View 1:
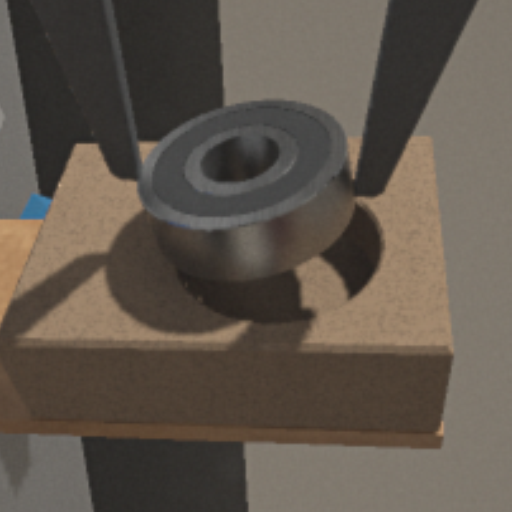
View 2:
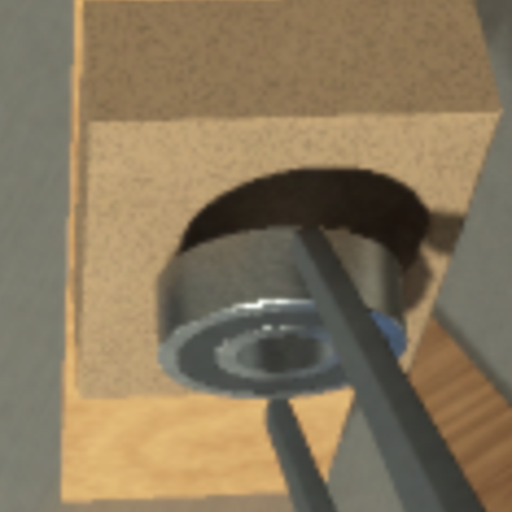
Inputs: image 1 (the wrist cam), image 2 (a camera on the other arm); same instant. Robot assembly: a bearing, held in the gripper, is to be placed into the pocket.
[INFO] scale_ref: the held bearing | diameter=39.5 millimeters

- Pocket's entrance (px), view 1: [277, 243]
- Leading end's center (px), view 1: [253, 210]
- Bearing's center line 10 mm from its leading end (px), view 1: [242, 168]
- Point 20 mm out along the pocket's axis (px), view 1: [270, 160]
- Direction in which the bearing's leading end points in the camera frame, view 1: [0.21, 0.68, 0.71]
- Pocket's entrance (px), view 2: [306, 242]
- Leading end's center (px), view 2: [278, 284]
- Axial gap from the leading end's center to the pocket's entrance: 4.7 mm
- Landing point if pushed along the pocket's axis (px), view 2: [274, 259]
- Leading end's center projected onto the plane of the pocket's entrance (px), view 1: [255, 228]
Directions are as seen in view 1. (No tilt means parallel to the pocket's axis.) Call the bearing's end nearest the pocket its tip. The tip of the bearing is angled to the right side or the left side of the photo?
It is angled to the right side.
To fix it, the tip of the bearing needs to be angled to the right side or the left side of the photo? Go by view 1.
It needs to be angled to the left side.
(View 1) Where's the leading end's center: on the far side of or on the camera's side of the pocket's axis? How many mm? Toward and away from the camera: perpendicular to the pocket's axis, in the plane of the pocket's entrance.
Far side, 5.2 mm
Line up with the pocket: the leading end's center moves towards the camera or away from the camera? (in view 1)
Towards
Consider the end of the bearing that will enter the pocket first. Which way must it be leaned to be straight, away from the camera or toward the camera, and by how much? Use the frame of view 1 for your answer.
Away from the camera, 3°
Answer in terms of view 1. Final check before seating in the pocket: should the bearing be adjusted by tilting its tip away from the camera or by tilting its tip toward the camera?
It should be adjusted by tilting its tip 3° away from the camera.
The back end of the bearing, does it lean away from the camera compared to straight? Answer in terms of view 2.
Yes
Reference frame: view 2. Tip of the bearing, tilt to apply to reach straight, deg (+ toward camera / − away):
-6°
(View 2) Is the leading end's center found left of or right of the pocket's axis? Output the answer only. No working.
Left
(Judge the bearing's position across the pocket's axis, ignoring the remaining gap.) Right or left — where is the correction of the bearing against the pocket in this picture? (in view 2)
Right
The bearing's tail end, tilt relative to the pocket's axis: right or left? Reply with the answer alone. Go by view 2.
Left
